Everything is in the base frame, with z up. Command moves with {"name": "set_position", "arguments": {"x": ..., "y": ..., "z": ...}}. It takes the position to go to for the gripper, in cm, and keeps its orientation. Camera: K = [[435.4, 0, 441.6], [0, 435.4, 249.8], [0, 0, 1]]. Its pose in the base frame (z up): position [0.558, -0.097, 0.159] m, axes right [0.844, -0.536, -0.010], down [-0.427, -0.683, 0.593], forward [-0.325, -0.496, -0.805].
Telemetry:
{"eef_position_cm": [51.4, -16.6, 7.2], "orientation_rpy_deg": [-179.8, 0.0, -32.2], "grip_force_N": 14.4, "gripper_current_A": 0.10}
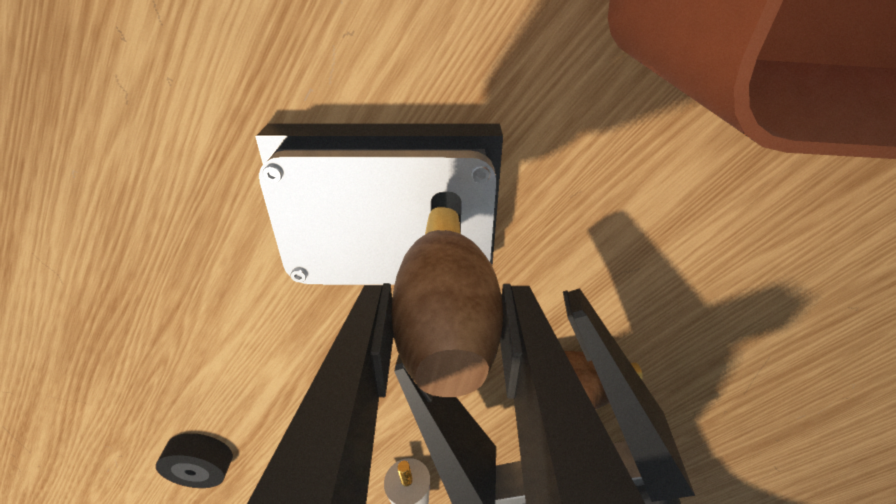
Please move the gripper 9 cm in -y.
{"name": "set_position", "arguments": {"x": 51.4, "y": -25.6, "z": 7.2}}
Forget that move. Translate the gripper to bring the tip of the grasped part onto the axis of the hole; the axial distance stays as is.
{"name": "set_position", "arguments": {"x": 51.5, "y": -16.9, "z": 7.2}}
